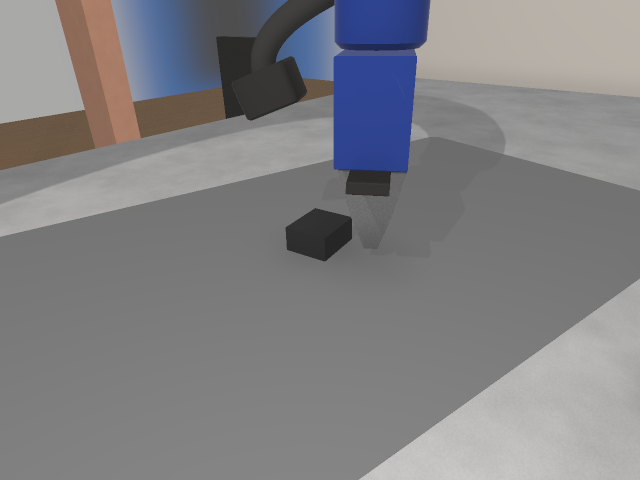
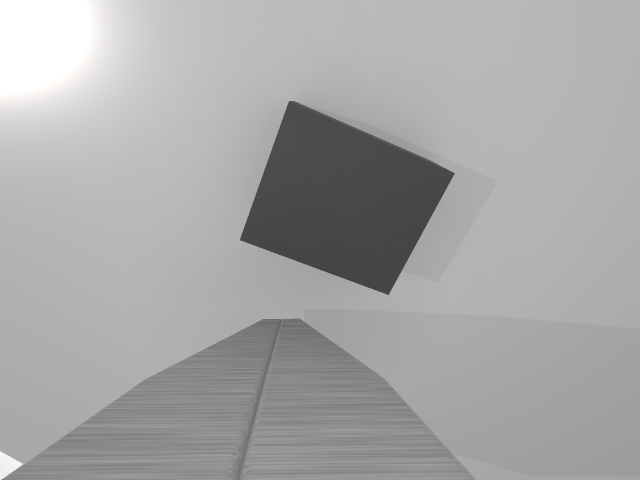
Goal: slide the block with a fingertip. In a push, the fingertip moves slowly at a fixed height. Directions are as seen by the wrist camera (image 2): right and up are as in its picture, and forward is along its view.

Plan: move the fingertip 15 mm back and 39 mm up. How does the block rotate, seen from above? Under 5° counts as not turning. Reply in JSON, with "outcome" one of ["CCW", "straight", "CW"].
{"outcome": "CW"}

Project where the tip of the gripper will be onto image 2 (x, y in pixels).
(274, 172)

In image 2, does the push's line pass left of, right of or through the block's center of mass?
Left of it
